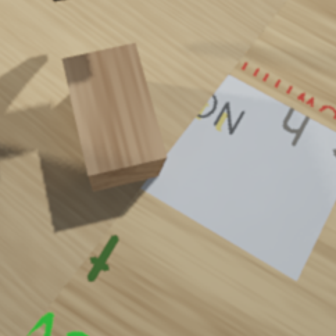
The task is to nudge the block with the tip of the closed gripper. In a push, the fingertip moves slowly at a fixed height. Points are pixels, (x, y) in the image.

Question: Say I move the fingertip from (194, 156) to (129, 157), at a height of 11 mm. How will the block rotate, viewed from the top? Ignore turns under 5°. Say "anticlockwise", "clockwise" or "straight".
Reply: clockwise
